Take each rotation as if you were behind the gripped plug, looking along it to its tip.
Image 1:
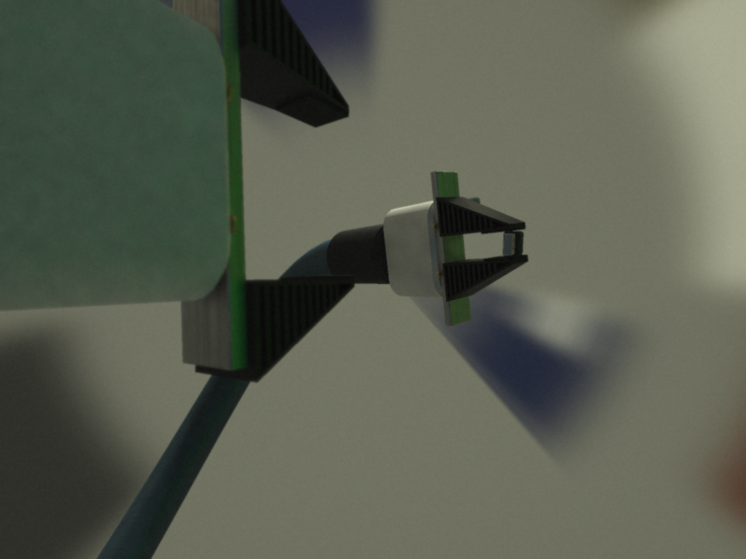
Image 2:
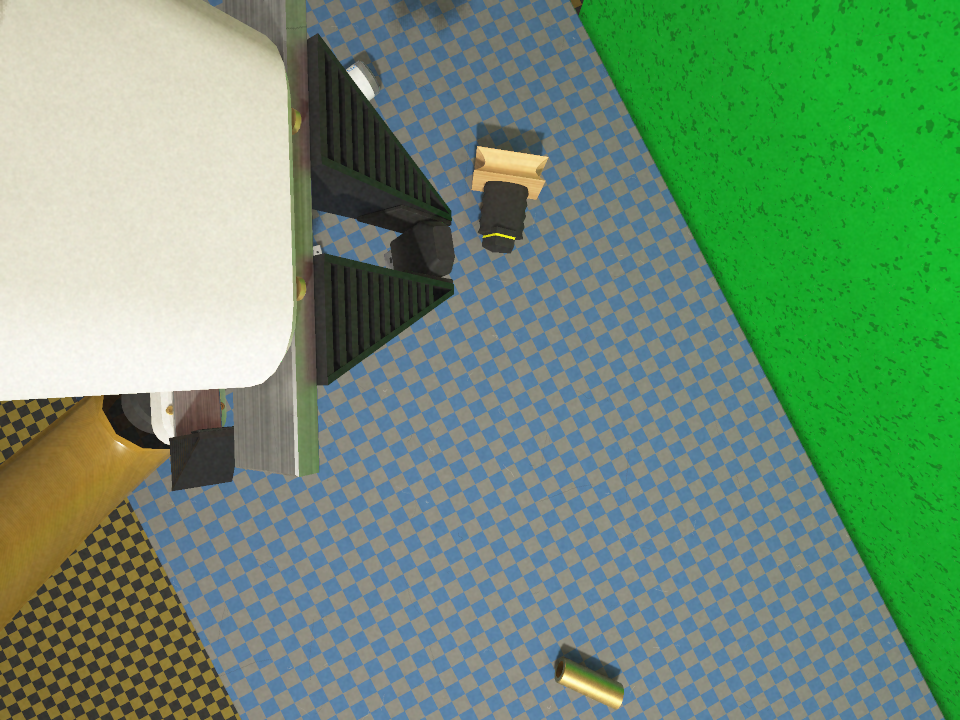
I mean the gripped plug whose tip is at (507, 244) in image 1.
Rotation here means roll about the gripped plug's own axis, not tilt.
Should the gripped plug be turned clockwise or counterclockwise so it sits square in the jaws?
clockwise
